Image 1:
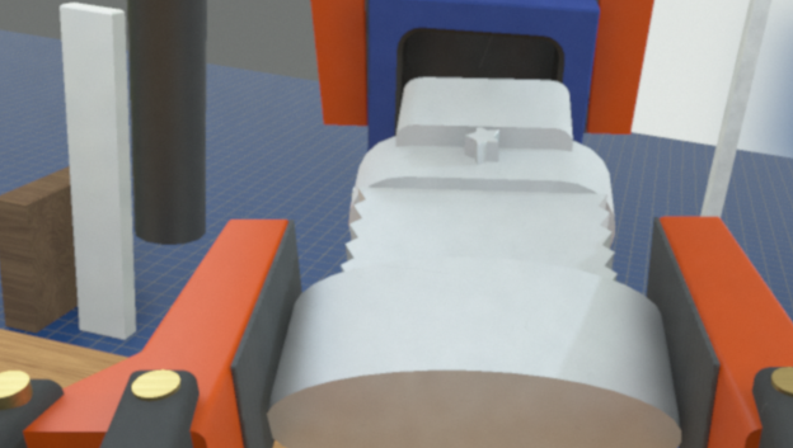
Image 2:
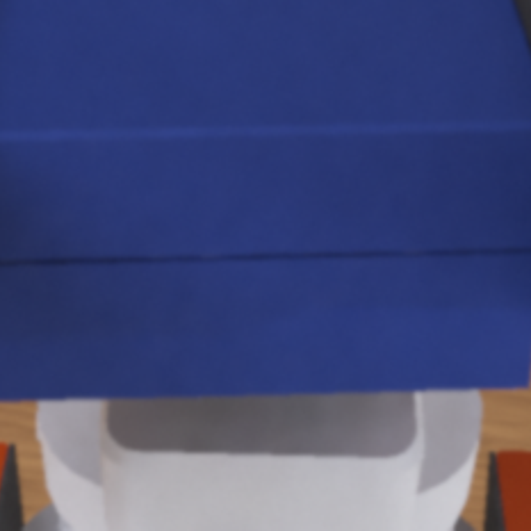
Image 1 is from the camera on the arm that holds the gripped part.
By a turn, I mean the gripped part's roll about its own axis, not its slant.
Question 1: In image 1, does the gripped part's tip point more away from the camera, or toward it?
Away
